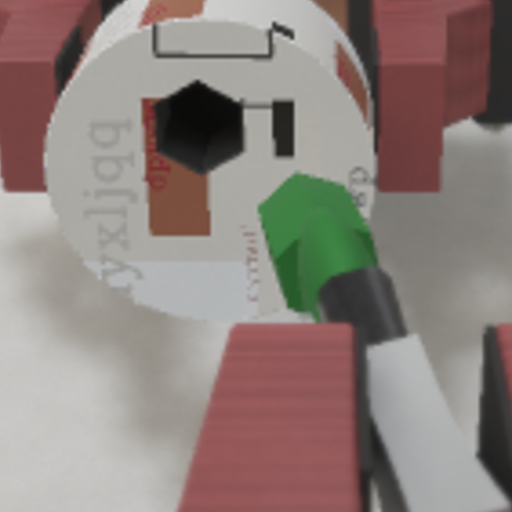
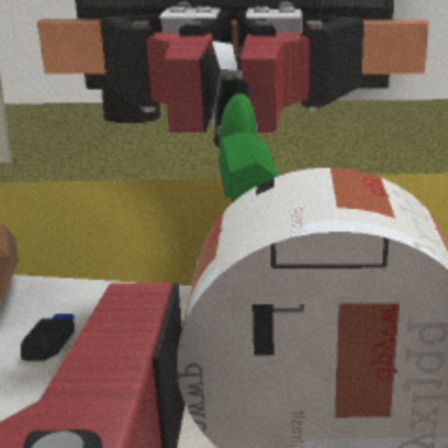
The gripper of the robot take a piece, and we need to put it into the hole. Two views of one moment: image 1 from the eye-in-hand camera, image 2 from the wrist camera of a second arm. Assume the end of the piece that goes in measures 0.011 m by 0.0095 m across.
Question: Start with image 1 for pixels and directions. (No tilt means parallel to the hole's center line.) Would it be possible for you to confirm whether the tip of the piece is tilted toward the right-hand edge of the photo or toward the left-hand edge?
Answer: It is tilted toward the left-hand edge.

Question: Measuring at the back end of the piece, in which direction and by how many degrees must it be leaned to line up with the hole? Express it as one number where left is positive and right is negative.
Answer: +8.7°

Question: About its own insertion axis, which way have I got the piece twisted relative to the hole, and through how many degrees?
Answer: Counterclockwise, through 11.7 degrees.

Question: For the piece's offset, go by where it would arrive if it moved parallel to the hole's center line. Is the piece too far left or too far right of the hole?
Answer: right

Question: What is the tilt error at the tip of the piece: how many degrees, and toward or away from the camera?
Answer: 6.9° away from the camera
